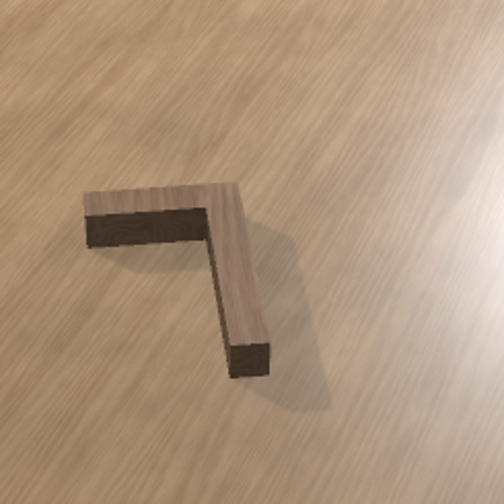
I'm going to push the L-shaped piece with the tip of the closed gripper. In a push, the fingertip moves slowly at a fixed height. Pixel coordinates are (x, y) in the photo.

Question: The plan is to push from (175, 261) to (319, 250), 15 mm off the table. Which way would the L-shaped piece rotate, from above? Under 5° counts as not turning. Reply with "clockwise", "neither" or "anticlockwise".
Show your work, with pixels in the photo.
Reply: In the photo, it goes mostly right.
The center of mass is at (202, 254). Projected to the push's height, it's at (202, 248).
The push's line passes below the center of mass.
Pushing right, below the center of mass, turns it counterclockwise.
Answer: anticlockwise
